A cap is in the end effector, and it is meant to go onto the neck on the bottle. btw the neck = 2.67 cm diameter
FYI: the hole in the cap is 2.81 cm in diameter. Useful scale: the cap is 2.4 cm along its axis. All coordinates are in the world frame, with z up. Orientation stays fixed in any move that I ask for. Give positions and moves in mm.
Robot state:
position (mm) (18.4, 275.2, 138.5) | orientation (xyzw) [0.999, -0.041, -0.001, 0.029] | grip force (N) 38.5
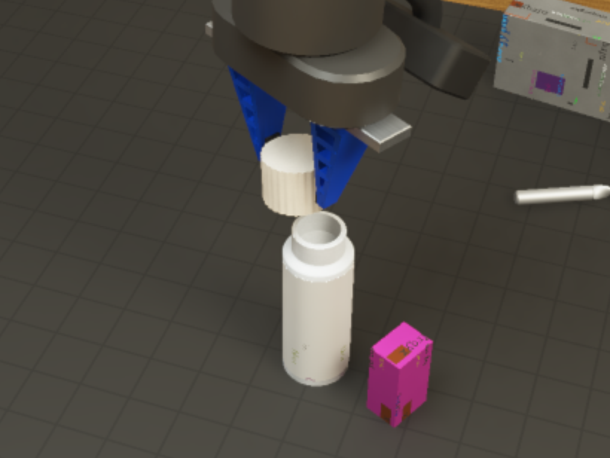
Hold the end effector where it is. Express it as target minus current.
(0.0, 0.0, 0.0)
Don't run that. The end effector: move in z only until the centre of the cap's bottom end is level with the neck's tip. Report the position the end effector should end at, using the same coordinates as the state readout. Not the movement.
(18.4, 275.2, 118.0)
